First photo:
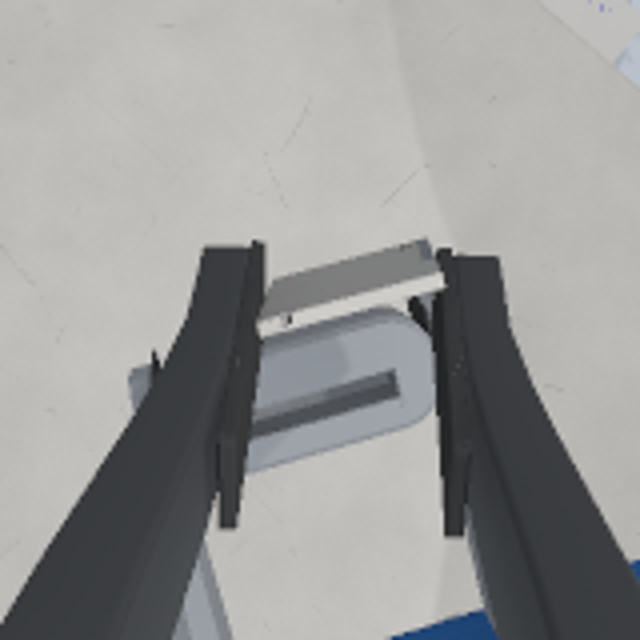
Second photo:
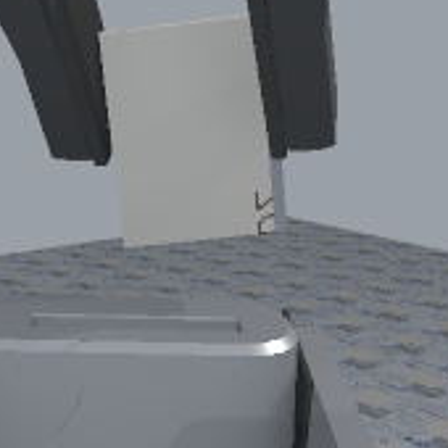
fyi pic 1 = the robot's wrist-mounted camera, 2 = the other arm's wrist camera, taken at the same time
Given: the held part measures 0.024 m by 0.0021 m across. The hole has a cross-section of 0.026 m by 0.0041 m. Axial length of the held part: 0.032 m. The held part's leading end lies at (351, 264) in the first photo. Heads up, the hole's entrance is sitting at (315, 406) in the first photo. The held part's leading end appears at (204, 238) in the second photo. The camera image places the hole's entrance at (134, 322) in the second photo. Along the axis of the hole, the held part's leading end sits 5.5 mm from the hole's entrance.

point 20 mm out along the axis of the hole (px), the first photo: (326, 433)
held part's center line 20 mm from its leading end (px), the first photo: (350, 288)
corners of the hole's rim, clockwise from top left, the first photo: (229, 417), (393, 370), (400, 396), (236, 443)
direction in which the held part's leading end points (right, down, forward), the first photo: [0.00, -0.04, 1.00]
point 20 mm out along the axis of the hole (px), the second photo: (136, 165)
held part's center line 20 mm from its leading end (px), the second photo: (191, 105)
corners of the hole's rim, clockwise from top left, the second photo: (33, 314), (236, 318), (241, 330), (29, 326)
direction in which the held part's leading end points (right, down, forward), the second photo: [0.12, 0.97, 0.19]
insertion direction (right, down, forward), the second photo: [0.00, 0.99, 0.14]
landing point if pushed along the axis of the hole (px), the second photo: (203, 274)
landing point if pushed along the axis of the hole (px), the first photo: (348, 262)
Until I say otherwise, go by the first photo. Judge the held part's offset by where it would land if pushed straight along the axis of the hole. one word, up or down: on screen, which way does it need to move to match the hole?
down
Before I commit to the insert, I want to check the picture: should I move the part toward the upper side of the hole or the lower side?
Move it toward the lower side in the picture.
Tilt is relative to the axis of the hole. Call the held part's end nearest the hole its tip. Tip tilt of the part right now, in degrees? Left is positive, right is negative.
-6°
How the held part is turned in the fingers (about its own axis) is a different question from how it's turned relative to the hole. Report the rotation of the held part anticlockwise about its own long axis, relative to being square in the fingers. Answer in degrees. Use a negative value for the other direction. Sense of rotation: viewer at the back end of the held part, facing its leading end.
+17
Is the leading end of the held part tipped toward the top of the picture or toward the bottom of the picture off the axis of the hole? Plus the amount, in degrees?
up, 5°
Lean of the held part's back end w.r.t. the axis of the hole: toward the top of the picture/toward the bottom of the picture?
down
